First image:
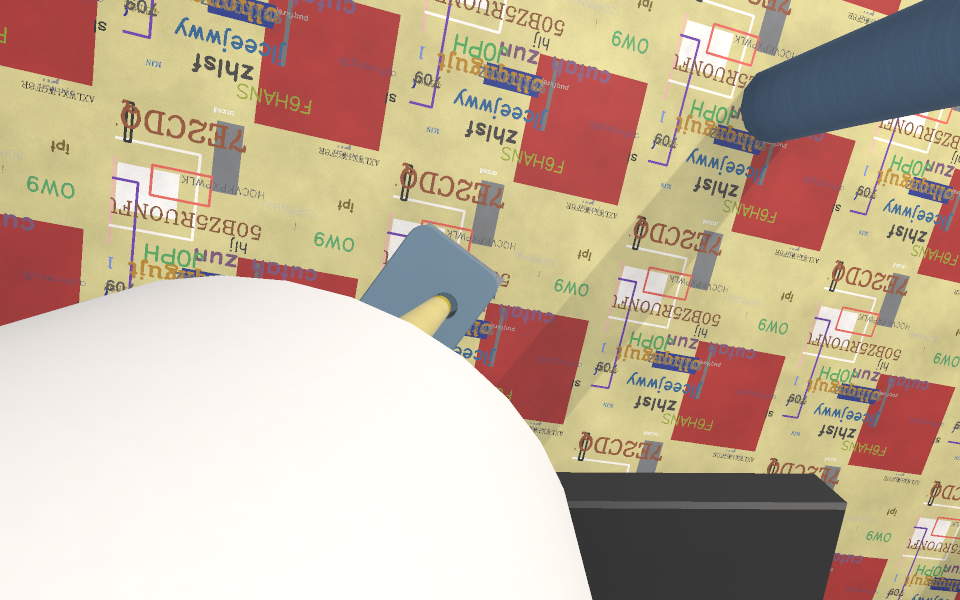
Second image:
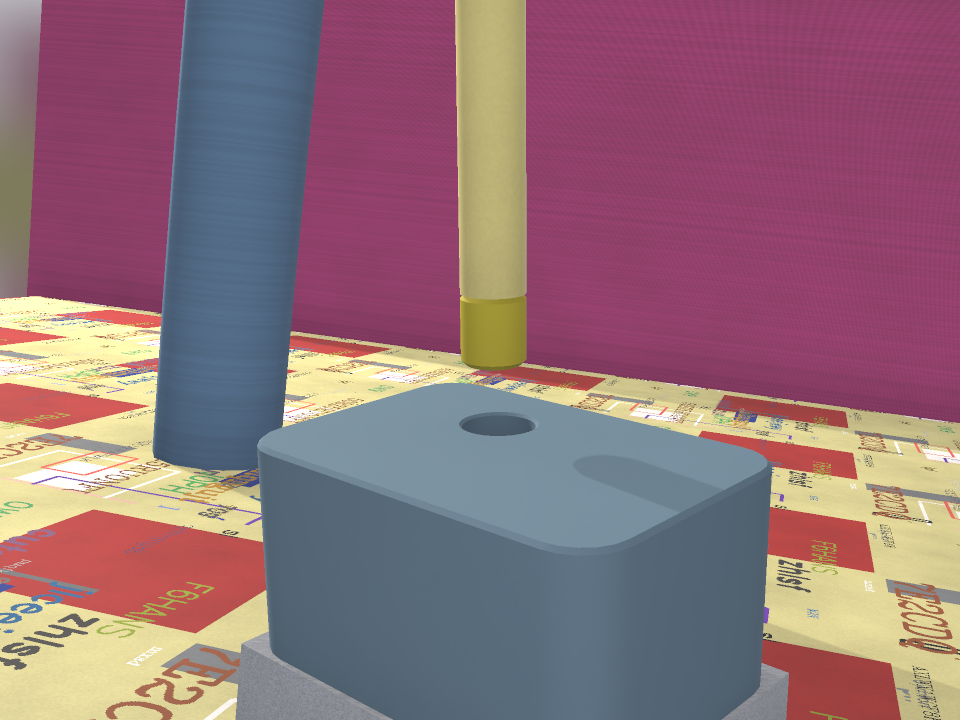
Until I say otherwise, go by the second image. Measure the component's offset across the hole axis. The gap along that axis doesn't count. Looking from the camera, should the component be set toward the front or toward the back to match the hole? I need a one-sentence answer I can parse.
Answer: It should be set toward the back.

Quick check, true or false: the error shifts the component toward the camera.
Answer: True

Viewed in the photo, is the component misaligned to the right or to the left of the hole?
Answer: Left

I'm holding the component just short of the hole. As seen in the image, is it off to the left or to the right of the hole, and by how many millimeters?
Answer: To the left, 0.9 mm

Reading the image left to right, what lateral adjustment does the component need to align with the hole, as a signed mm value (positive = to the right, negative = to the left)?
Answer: +0.9 mm
